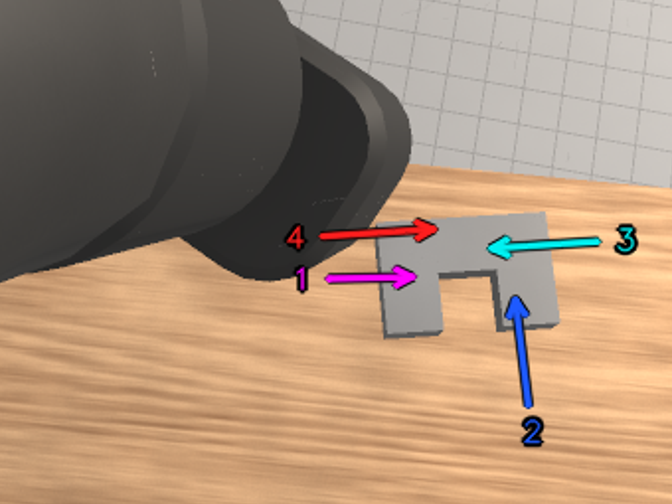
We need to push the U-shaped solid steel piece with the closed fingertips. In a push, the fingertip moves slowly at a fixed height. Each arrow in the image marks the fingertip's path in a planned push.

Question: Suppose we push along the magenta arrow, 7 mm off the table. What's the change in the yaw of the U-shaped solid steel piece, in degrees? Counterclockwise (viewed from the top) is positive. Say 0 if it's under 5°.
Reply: 0
